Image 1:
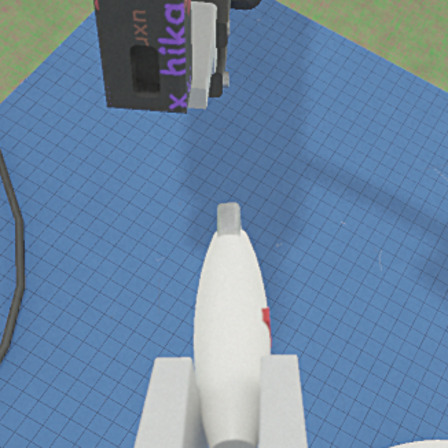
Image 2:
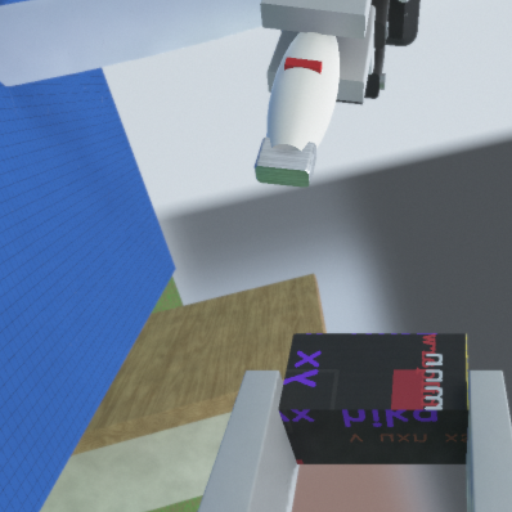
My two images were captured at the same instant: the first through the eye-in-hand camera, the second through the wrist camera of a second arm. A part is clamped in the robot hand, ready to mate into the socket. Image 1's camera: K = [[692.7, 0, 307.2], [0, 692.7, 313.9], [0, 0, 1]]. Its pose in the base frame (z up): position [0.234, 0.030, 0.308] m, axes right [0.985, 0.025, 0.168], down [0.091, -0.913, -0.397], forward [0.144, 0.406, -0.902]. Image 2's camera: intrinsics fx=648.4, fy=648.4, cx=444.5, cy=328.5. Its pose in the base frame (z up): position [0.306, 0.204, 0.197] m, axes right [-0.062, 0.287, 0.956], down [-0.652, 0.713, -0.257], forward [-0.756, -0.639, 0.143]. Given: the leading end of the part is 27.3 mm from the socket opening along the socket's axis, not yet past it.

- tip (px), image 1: (230, 222)
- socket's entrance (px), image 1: (145, 72)
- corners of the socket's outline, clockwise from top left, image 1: (128, 44), (158, 46), (161, 98), (133, 96)
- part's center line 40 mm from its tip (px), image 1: (232, 393)
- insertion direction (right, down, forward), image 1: [-0.02, -0.76, 0.65]
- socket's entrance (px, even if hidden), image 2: (356, 358)
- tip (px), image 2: (282, 176)
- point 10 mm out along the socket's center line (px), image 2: (361, 315)
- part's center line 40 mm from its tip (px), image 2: (313, 58)
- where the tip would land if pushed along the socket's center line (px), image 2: (253, 283)
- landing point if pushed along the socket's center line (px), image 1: (236, 138)

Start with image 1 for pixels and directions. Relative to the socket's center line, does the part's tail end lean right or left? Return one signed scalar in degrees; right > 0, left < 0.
+3

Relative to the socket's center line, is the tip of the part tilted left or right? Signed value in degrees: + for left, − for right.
+3

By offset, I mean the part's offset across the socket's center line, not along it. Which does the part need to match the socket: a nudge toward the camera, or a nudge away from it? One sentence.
It needs a nudge toward the camera.

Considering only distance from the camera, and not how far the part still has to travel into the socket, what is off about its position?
It is too far from the camera

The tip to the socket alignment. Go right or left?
left

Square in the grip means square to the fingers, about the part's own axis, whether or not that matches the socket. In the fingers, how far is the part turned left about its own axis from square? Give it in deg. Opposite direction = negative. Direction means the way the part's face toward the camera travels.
0

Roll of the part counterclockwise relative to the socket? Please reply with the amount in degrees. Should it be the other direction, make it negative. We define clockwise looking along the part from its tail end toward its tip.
+7

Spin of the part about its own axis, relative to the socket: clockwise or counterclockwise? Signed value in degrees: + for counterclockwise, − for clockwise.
+7

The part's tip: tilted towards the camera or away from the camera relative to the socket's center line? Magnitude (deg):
away, 2°

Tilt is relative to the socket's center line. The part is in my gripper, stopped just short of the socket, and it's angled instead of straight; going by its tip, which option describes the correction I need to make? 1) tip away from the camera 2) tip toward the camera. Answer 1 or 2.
2
